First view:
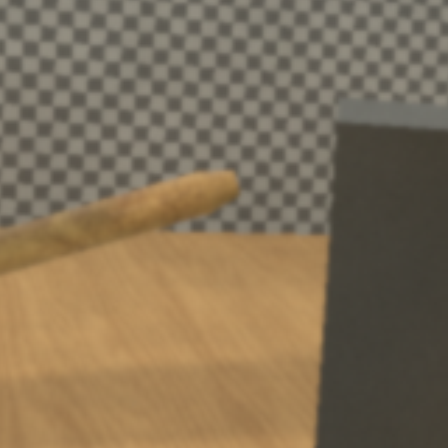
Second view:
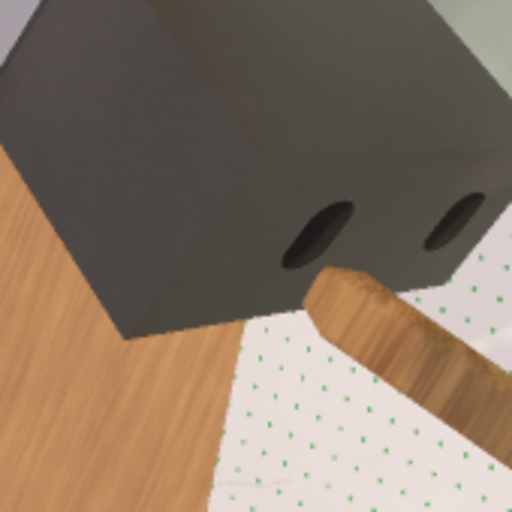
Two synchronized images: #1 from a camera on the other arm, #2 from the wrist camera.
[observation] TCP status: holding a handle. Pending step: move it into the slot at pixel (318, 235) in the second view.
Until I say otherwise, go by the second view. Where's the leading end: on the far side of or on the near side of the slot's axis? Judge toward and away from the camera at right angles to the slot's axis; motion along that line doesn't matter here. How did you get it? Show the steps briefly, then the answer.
The second view: leading end at (315, 285), slot at (318, 235)
The first view: leading end at (237, 182), slot at (326, 275)
Let g be the gap along the axis, d the offset away from the second view's camera, and s the offset to the right in the second view
s ≈ -3.7 mm
In the second view it looks 4.6 mm out along the axis: 0.89 g + 0.45 d + 0.01 s = 4.6
In the first view it looks -9.8 mm across the axis (down is positive): 0.65 d + 0.76 s = -9.8
Solving: g = 10.6 mm, d = -10.8 mm
=> Near side
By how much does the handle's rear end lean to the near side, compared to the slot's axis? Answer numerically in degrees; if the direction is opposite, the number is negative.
-12
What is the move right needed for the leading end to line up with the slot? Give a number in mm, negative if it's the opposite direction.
3.7
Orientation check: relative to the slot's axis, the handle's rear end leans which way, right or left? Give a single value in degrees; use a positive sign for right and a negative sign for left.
18
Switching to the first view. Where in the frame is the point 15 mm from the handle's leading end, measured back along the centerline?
(106, 221)
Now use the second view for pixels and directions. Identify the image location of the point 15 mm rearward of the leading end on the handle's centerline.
(419, 358)
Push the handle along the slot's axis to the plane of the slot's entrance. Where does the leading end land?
(268, 219)
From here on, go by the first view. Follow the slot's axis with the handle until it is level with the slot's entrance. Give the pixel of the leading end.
(332, 189)
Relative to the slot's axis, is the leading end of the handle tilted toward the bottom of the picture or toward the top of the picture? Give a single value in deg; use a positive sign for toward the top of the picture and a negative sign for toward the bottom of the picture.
21
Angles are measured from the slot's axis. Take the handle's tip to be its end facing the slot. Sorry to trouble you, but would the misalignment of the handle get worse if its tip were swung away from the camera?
Yes
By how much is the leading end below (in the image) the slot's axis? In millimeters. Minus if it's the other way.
-10.0
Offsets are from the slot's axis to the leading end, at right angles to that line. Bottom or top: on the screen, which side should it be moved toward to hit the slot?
bottom
